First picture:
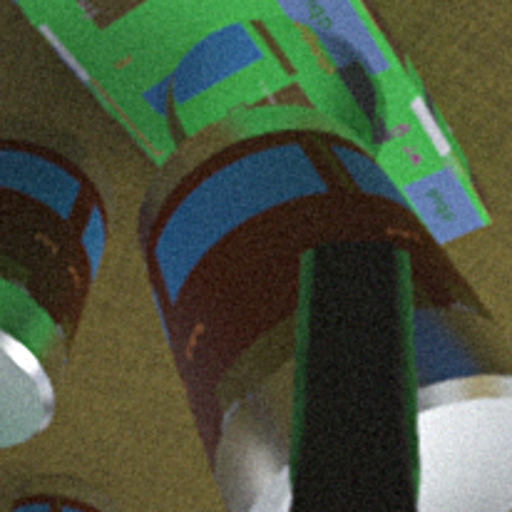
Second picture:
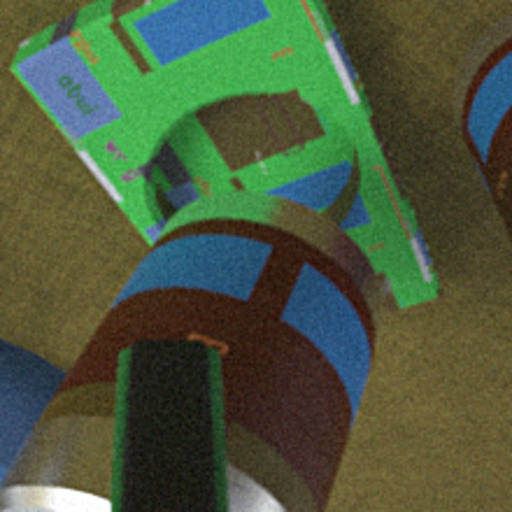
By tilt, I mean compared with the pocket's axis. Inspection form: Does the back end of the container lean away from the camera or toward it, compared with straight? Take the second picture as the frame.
The back end leans 5° toward the camera.
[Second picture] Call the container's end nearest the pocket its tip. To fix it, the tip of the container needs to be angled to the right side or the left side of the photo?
It needs to be angled to the left side.
